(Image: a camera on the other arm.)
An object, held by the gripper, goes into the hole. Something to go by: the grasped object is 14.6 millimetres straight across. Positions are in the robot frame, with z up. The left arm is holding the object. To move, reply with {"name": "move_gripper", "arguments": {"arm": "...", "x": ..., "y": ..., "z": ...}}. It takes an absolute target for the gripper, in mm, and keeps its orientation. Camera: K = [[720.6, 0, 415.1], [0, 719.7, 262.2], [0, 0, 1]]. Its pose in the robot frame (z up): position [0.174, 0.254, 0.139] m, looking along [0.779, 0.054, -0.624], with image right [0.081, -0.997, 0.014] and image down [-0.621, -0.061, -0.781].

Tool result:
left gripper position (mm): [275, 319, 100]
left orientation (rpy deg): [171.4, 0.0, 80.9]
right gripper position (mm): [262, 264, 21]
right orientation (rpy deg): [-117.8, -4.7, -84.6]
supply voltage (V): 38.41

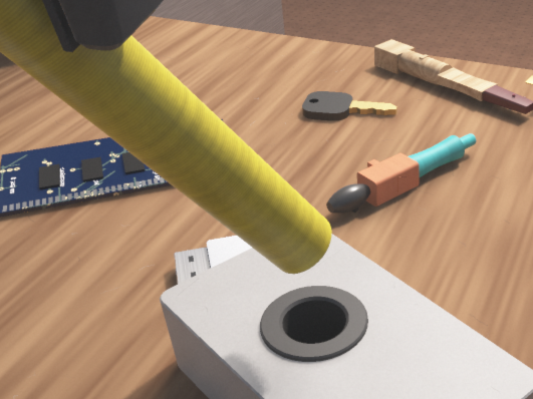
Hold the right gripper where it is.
{"name": "move_gripper", "arguments": {"arm": "right", "x": 262, "y": 264, "z": 21}}
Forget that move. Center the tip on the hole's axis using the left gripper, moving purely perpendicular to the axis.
{"name": "move_gripper", "arguments": {"arm": "left", "x": 274, "y": 318, "z": 100}}
